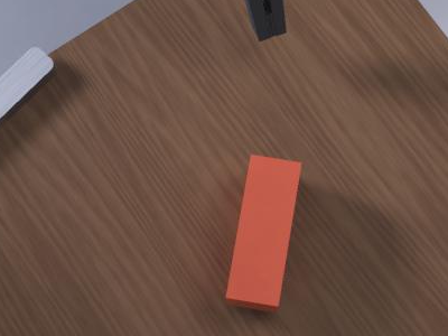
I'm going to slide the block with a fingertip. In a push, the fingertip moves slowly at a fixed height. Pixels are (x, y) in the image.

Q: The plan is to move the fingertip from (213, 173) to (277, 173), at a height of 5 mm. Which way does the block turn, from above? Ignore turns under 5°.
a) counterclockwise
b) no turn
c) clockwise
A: c
